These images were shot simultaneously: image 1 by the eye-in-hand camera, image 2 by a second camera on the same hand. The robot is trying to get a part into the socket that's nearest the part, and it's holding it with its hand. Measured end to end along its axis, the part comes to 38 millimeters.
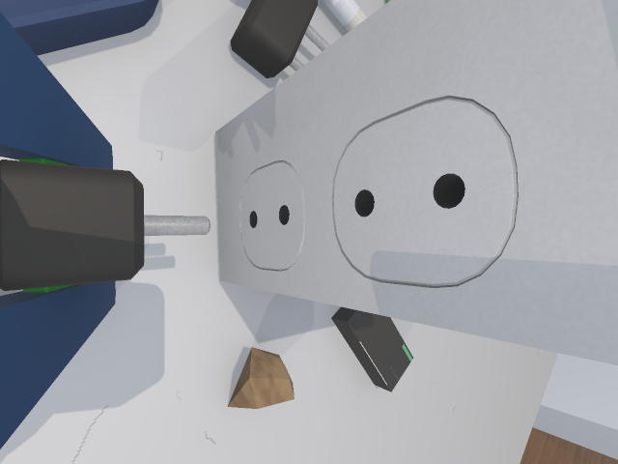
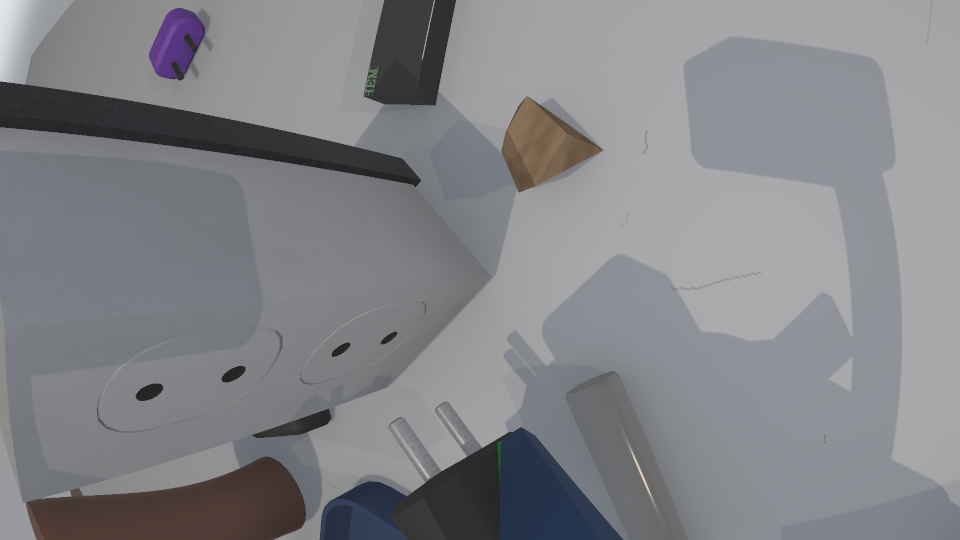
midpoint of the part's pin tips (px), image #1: (192, 225)
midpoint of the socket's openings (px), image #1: (267, 217)
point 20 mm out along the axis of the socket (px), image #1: (201, 217)
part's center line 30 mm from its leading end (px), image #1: (47, 225)
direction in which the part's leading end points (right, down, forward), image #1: [0.78, -0.01, 0.63]
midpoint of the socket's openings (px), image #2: (366, 343)
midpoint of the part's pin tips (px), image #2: (419, 412)
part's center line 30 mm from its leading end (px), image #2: (493, 514)
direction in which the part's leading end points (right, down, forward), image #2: [-0.59, -0.73, 0.35]
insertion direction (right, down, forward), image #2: [-0.62, -0.73, 0.30]
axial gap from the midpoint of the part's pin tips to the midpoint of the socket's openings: 23.1 mm
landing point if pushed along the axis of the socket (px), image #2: (365, 339)
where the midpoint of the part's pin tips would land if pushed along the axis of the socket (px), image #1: (271, 224)

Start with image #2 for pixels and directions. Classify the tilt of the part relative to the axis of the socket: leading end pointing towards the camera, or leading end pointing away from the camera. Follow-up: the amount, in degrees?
away, 2.4°

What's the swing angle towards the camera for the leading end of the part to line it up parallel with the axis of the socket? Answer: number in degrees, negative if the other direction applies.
+2.4

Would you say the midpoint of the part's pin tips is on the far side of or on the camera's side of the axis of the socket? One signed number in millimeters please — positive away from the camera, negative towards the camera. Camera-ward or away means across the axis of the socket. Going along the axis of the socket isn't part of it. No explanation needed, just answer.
-3.0

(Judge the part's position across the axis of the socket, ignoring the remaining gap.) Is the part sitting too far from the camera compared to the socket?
No
